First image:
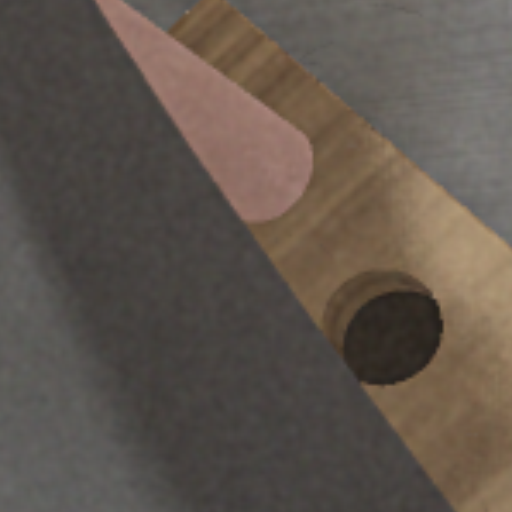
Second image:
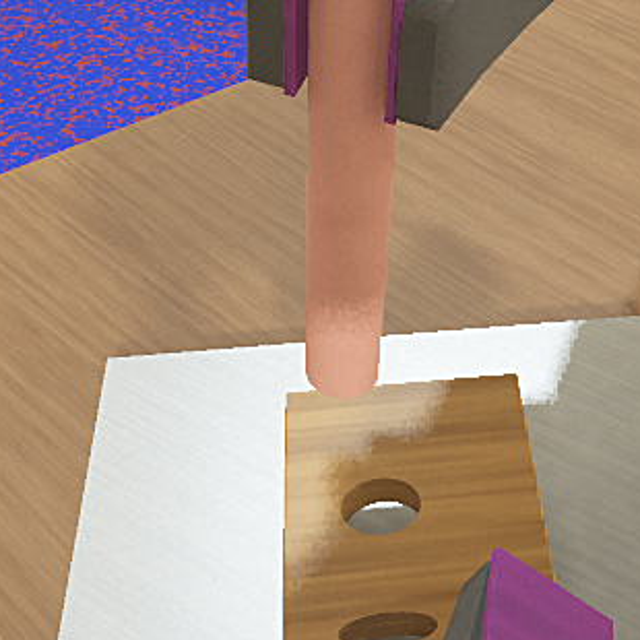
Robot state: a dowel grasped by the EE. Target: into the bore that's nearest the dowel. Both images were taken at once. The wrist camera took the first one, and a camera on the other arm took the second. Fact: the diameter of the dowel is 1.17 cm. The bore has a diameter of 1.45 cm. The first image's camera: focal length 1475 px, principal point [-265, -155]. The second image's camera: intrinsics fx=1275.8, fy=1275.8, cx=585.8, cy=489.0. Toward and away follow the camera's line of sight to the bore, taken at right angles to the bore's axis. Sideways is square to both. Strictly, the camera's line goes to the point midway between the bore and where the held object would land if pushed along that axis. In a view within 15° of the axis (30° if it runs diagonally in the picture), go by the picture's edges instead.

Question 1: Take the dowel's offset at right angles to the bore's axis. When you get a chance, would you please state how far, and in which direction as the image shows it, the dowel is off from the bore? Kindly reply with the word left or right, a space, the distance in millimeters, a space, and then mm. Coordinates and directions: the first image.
right 3.2 mm

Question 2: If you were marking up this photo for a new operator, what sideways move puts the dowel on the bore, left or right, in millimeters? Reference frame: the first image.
Left, 3.2 mm

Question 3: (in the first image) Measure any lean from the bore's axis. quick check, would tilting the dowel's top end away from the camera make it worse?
yes

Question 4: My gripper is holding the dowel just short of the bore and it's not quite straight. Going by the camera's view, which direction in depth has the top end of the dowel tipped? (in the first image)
Away from the camera

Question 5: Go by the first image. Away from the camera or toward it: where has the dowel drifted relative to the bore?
Away from it

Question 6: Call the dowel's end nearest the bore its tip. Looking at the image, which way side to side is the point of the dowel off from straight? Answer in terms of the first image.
Right

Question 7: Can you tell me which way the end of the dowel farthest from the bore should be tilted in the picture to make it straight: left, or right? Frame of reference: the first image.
Right
